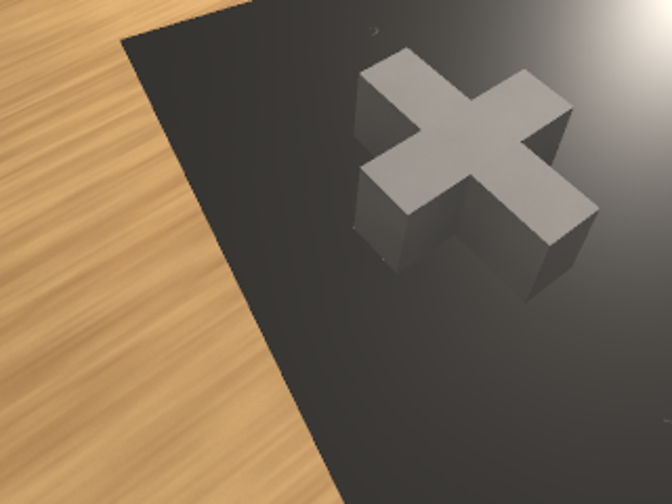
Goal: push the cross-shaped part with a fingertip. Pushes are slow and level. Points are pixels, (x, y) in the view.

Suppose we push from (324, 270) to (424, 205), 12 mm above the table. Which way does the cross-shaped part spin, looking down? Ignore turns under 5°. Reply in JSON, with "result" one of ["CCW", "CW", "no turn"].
{"result": "no turn"}
